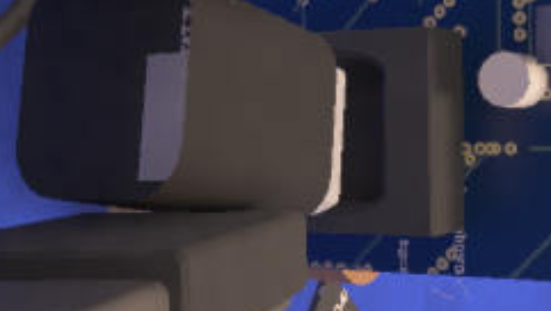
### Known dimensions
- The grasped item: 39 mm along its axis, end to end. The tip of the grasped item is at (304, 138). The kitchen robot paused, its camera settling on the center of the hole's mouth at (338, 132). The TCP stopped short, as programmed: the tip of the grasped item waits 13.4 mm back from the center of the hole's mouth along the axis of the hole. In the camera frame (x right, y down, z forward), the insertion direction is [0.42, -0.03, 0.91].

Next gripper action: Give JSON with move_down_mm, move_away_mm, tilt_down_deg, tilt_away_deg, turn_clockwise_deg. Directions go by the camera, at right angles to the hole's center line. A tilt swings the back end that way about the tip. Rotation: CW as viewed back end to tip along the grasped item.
{"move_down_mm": -0.7, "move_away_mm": 2.2, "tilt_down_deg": 10, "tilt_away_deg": 0, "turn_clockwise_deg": 1}
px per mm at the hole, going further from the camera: 6.1
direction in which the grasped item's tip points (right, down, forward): [0.42, 0.13, 0.90]
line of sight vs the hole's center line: 29°
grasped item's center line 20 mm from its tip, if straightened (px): (215, 142)
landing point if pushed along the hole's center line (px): (352, 136)
